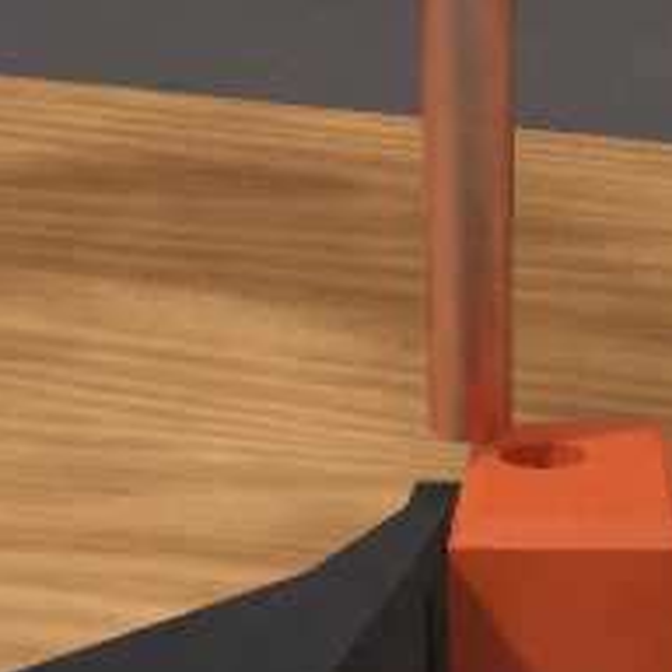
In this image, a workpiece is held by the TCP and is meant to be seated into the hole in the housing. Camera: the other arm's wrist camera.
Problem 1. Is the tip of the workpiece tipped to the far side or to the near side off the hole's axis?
Far side
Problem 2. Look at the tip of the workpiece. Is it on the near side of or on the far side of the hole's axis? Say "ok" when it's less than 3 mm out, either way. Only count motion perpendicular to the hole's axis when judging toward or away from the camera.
Far side
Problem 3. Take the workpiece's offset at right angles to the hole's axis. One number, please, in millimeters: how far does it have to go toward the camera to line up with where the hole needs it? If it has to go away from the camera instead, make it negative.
+4.8 mm
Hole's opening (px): [544, 455]
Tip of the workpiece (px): [470, 427]
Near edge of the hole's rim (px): [545, 468]
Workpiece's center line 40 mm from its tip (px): [467, 57]
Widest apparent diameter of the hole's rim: 89 px
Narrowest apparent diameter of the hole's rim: 25 px
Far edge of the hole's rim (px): [542, 443]
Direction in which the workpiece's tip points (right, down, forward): [-0.03, 0.88, 0.48]
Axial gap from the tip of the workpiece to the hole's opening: 1.9 mm
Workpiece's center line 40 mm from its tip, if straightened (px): [462, 50]
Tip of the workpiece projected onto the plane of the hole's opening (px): [470, 444]
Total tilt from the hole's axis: 9°
